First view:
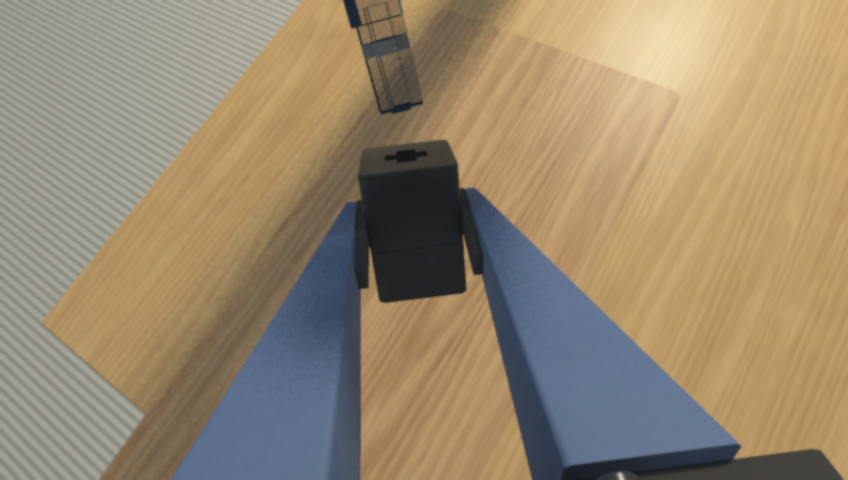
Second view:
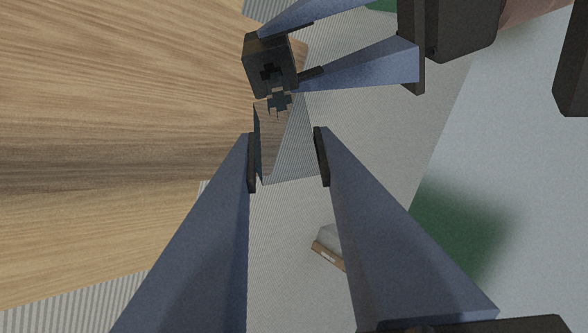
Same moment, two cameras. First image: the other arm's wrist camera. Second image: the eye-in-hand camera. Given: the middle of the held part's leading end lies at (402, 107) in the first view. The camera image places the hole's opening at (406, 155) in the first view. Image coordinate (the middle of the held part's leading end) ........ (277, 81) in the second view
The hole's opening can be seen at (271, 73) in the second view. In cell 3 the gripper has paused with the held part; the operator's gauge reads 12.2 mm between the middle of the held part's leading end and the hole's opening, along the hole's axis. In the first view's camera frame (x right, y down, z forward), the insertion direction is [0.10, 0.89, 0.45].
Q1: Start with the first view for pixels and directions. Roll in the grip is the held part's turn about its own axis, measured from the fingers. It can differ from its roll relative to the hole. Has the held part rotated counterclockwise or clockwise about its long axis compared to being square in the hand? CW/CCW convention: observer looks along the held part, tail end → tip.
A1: counterclockwise

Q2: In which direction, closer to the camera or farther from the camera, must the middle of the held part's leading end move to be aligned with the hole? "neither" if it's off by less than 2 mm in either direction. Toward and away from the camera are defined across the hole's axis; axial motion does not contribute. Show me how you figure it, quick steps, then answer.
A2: The first view: tip at (402, 107), hole at (406, 155)
The second view: tip at (277, 81), hole at (271, 73)
Let g be the gap along the axis, d the offset away from the first view's camera, and s the offset to the right in the first view
s ≈ 0.4 mm
In the first view it looks 10.9 mm out along the axis: 0.96 g + 0.28 d = 10.9
In the second view it looks 2.7 mm across the axis (right is positive): -0.97 d - 0.26 s = 2.7
Solving: g = 12.2 mm, d = -2.9 mm
Answer: farther

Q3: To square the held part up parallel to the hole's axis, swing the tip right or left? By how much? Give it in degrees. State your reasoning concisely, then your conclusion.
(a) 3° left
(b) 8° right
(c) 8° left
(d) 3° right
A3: Tip at (402, 107)
20 mm back along its center line: (377, 13)
If it were straight, that would be at (390, 10)
The difference has a component of 13.2 px left
At about 4.76 px/mm, that's 13.2 / 4.76 = 2.8 mm
Its tail end leans asin(2.8 / 20) = 8° that way, so its tip points right
Answer: c

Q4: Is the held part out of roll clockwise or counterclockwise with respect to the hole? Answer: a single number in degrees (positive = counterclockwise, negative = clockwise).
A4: -3
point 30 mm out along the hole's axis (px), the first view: (390, 22)
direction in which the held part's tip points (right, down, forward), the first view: [0.24, 0.86, 0.45]
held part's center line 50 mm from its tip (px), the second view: (287, 161)
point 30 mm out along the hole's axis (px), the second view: (272, 103)
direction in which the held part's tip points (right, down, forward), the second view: [-0.10, -0.73, 0.68]
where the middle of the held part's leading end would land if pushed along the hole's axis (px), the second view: (276, 71)
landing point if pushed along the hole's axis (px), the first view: (408, 158)

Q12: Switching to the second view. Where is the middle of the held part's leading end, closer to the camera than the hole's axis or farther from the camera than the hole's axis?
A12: closer

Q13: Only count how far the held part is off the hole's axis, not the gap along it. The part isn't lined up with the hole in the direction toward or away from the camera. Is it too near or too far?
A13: Too near
